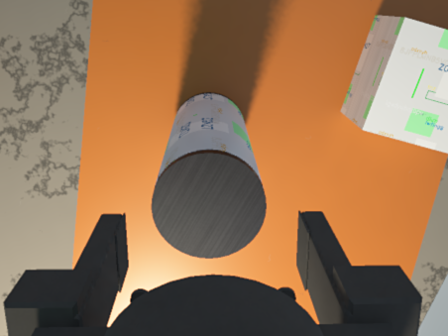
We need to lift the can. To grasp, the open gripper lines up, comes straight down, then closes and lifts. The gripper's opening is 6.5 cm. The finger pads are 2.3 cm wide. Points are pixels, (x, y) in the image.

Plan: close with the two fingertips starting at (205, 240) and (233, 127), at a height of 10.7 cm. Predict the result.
It's held firmly, and lifts cleanly.
